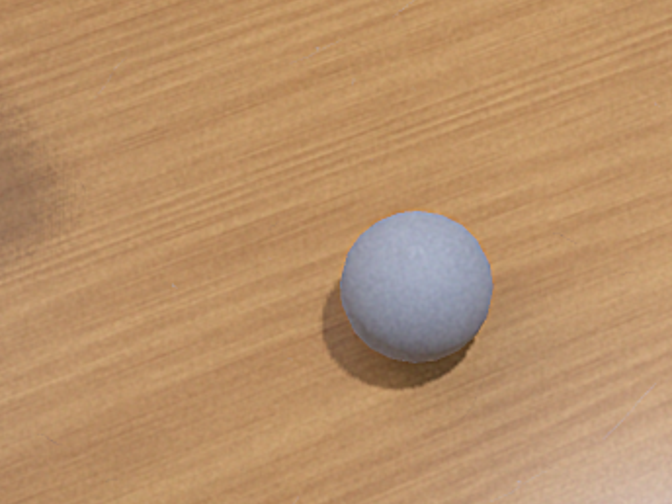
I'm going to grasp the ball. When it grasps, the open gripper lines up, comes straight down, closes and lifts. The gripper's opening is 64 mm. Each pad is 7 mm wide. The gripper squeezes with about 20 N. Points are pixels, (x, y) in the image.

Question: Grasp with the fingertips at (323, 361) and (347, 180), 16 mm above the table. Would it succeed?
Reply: No.
